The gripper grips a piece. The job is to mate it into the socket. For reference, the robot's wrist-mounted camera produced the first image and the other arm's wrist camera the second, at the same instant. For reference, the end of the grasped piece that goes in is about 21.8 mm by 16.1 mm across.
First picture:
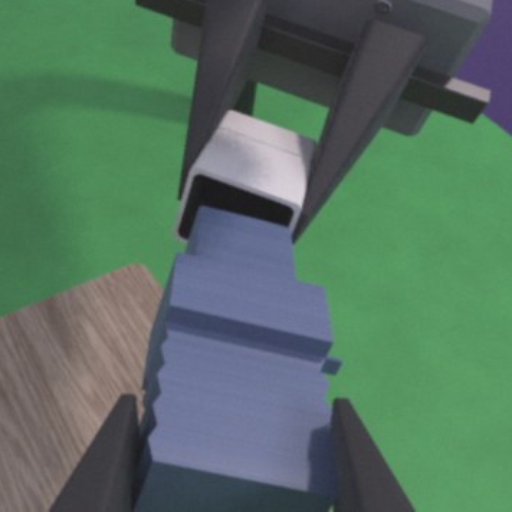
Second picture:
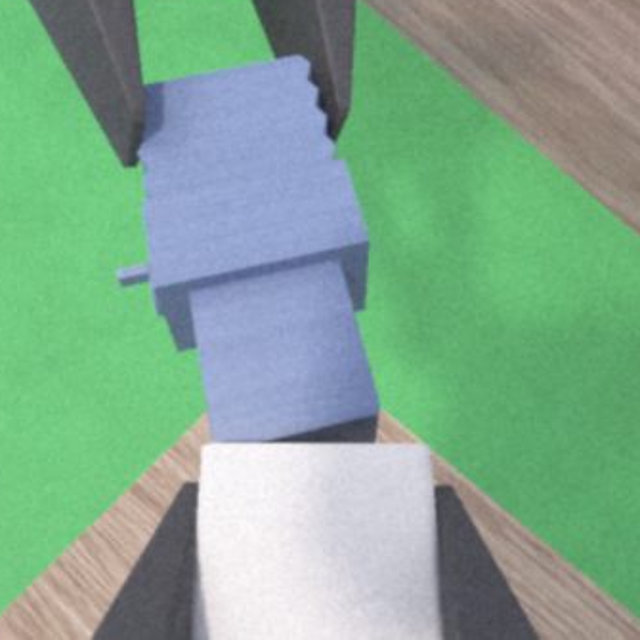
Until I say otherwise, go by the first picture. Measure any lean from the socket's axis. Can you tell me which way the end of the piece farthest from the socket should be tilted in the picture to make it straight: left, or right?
Left

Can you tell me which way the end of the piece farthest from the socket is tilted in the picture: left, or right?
Right

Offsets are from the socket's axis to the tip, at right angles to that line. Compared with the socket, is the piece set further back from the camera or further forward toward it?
Further back

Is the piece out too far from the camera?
Yes

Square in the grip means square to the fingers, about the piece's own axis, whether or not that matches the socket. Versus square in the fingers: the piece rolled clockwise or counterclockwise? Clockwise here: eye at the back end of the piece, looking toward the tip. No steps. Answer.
clockwise

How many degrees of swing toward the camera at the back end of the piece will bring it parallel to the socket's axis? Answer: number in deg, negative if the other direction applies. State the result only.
2

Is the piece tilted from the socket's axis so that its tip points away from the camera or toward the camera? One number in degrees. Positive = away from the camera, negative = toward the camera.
-2

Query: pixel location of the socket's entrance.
(234, 222)

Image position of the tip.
(235, 241)

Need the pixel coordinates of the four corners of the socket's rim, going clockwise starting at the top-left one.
(195, 171), (296, 208), (271, 271), (176, 235)

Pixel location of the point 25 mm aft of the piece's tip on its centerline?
(234, 319)

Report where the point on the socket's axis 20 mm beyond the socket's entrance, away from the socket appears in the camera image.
(213, 271)

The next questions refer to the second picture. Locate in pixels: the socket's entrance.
(315, 466)

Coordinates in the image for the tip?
(301, 450)

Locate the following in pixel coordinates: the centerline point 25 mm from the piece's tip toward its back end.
(264, 284)

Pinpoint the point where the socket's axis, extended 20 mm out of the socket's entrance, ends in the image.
(315, 319)

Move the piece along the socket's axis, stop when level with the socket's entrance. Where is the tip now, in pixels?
(301, 471)

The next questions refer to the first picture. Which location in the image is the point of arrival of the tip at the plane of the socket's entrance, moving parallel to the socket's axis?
(238, 234)

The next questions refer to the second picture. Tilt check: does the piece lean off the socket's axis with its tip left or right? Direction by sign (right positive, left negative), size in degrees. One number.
13
